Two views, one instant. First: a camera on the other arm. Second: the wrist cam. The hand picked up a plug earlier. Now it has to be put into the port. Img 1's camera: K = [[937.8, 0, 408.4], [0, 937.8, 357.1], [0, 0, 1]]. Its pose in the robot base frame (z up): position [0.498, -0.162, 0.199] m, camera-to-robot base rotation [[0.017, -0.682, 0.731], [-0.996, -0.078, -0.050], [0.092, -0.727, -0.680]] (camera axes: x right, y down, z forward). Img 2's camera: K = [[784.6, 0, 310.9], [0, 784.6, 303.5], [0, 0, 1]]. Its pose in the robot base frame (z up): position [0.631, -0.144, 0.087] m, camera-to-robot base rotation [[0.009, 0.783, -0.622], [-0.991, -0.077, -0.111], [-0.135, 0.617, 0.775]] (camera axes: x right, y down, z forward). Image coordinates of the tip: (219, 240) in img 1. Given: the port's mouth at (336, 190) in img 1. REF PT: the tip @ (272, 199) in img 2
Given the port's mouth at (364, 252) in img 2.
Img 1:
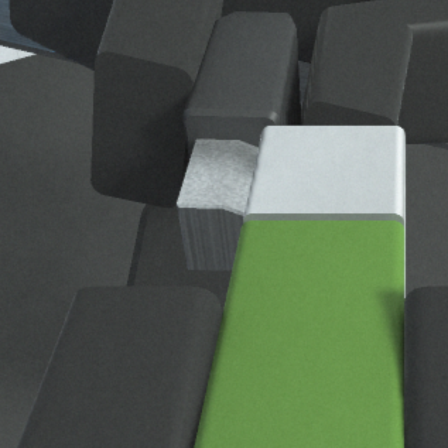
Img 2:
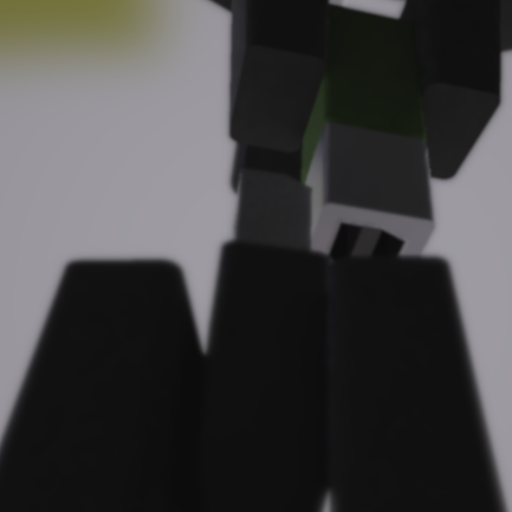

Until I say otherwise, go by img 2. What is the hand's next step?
Move the plug 10.0 mm right and 8.6 mm away from the camera. Then guide it straight in.
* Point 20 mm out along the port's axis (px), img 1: (347, 84)
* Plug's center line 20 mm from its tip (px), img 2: (262, 361)
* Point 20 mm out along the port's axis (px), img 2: (370, 408)
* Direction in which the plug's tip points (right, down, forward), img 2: [0.01, -0.79, 0.61]
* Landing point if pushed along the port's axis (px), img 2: (272, 197)
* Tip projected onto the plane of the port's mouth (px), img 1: (219, 243)

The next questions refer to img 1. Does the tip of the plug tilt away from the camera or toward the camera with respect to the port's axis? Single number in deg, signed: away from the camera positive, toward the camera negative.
0
